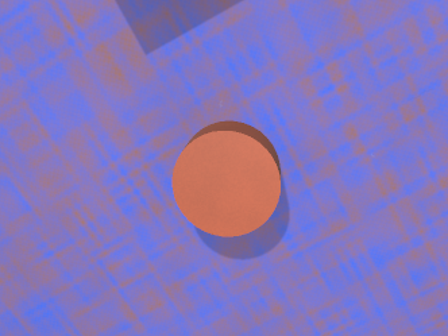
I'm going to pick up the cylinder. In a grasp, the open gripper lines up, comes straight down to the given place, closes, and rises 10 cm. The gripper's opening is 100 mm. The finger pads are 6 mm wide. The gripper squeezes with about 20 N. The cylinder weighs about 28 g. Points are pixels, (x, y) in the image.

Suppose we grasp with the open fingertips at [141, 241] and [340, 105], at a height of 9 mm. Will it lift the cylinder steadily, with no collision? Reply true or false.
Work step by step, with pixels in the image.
Way in: clear.
The fingers overlap it by 14 mm from their tips.
Width at the pads: 41 mm
Once gripped, the pads press on it head-on.
Weight: about 28 g
Center of mass: [228, 178], 2 mm horizontally from the middle of where it's gripped
The pads can hold that.
Answer: true
